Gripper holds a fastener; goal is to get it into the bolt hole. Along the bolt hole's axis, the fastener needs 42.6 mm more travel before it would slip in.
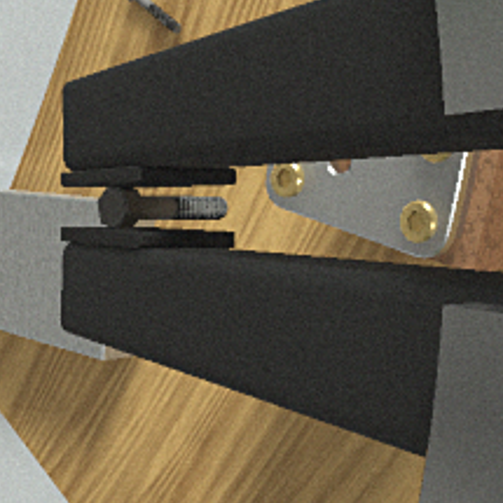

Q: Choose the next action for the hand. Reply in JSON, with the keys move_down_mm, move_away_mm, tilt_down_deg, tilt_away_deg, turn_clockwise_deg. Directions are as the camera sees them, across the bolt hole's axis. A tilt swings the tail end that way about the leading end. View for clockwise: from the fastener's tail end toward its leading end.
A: {"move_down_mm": -7.9, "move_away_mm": 3.9, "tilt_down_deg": 0, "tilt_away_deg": 0, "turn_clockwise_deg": 0}
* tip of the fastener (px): [219, 208]
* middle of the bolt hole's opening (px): [339, 160]
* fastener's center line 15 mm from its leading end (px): [149, 207]
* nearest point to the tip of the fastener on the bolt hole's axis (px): [198, 146]
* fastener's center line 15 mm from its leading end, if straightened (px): [149, 207]
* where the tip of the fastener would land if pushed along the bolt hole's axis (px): [356, 209]
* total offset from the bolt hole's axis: 8.8 mm
